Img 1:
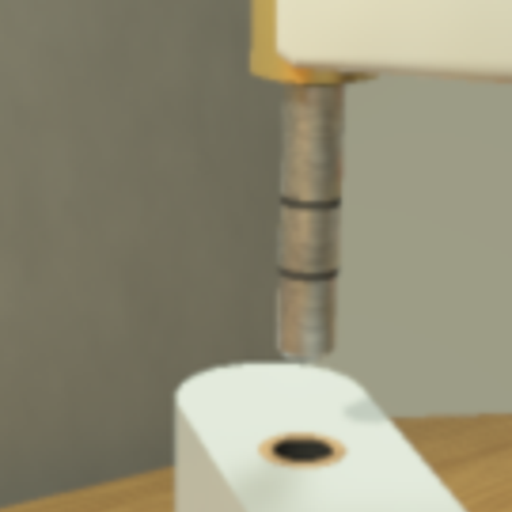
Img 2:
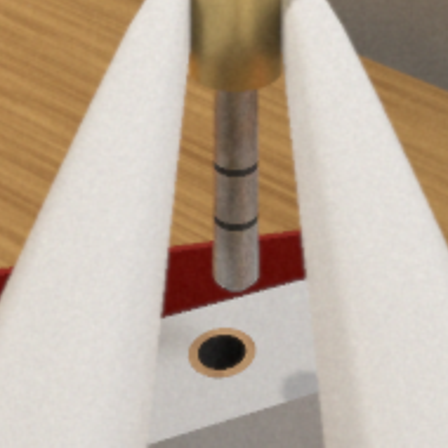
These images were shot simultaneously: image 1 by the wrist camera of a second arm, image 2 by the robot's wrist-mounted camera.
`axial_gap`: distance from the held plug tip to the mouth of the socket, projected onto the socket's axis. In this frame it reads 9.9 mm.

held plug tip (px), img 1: [305, 355]
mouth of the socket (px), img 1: [302, 450]
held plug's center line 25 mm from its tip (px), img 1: [313, 121]
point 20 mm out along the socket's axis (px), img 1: [307, 273]
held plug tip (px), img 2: [235, 280]
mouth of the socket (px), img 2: [221, 352]
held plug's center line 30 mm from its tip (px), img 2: [235, 69]
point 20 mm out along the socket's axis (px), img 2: [213, 210]
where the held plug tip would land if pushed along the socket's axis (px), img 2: [240, 351]
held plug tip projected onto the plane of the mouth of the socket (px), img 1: [303, 440]
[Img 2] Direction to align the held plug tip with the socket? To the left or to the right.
left
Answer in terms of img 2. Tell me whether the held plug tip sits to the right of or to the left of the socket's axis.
right
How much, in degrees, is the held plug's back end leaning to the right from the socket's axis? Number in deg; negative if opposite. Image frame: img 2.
4
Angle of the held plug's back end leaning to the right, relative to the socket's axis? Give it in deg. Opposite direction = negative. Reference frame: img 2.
4
